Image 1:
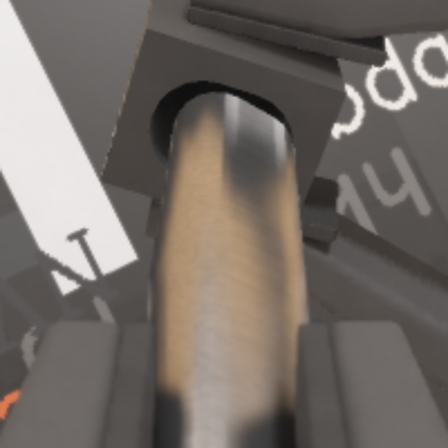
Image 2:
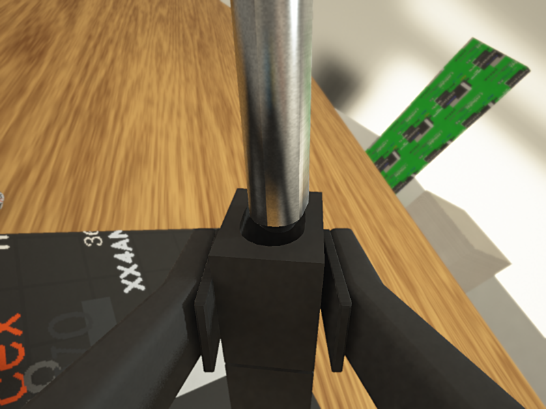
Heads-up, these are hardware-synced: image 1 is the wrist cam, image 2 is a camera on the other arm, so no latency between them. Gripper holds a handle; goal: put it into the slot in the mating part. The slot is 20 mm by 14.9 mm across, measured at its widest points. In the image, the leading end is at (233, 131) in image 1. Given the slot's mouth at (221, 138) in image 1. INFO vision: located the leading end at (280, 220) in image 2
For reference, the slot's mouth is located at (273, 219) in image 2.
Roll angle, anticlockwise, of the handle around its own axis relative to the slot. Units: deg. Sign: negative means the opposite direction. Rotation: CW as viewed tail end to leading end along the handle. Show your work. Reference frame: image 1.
Across its leading end, its midline runs from (201, 113) to (265, 148)
Matched to the slot, that would run from (198, 120) to (268, 142)
So it's rolled about 12° clockwise
Answer: -12

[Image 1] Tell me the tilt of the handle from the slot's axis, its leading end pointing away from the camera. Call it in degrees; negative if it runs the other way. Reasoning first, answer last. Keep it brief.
If it were straight, the handle would be seen about 21° from end-on
It's seen about 23° from end-on
Its tail end leans 23 - 21 = 2° further from the camera, so its leading end points nearer to the camera
Answer: -2

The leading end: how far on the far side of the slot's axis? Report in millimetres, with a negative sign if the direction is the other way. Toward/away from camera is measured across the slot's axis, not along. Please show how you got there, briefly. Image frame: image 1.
Image 1: leading end at (233, 131), slot at (221, 138)
Image 2: leading end at (280, 220), slot at (273, 219)
Let g be the gap along the axis, d the offset away from image 1's camera, and s the offset to the right in image 1
s ≈ 1.7 mm
In image 1 it looks -1.0 mm out along the axis: 0.36 g + 0.93 d - 0.01 s = -1.0
In image 2 it looks -0.2 mm out along the axis: 0.83 g - 0.11 d - 0.55 s = -0.2
Solving: g = 0.7 mm, d = -1.3 mm
Answer: -1.3

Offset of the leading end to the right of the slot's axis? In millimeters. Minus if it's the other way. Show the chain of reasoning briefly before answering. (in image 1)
Leading end at (233, 131), slot at (221, 138)
Gap along the axis ≈ 0.7 mm
Pushed straight in, it lands at (233, 129)
Its miss has a component of 12.5 px to the right
Scale that way ≈ 7.29 px/mm
Offset = 12.5 / 7.29 = 1.7 mm
Answer: 1.7

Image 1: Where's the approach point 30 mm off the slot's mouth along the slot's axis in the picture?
(218, 235)

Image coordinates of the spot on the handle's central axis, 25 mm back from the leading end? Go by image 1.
(231, 214)

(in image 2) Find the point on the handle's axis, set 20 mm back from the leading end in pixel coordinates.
(277, 135)

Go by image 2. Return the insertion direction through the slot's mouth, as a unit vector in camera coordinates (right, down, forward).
[0.01, 0.85, 0.53]

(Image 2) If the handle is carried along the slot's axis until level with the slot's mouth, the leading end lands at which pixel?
(280, 222)
